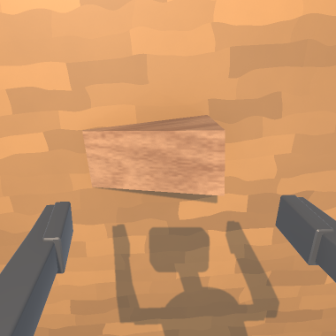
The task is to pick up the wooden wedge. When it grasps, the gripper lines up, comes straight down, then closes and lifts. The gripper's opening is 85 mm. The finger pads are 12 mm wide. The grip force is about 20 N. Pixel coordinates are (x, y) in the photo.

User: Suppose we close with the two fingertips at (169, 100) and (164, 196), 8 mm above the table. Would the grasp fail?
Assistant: No.
